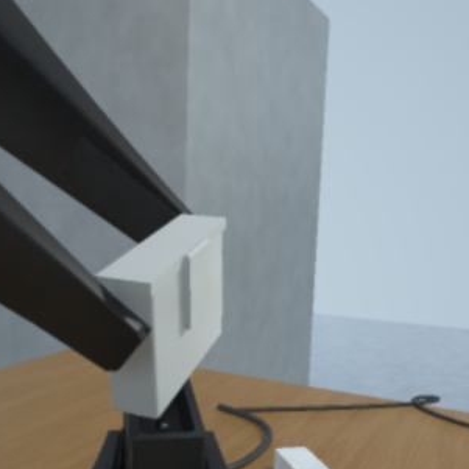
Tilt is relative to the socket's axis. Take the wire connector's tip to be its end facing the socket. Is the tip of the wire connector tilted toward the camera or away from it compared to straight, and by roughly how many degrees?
Away from the camera, 4°
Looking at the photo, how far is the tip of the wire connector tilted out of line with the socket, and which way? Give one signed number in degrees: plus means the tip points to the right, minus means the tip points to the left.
3°
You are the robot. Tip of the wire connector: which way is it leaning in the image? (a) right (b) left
a
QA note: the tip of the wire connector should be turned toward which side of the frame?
Left
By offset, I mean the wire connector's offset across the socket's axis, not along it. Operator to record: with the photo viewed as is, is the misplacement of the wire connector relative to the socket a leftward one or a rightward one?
Rightward
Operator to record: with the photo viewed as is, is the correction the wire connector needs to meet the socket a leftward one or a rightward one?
Leftward
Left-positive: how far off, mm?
-2.6 mm
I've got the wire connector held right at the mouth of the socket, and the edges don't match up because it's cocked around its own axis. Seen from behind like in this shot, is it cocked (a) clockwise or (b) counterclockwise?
a
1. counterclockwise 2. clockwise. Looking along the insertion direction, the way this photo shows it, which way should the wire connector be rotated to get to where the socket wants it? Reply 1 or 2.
1
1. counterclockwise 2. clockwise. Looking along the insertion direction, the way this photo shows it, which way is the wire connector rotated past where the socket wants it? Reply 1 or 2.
2
